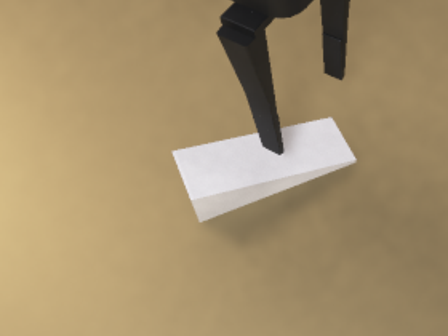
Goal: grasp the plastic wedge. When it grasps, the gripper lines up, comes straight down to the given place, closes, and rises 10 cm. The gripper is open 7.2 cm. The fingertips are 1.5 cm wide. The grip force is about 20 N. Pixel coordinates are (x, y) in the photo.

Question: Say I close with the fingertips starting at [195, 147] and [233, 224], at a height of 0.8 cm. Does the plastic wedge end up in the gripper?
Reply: Yes.
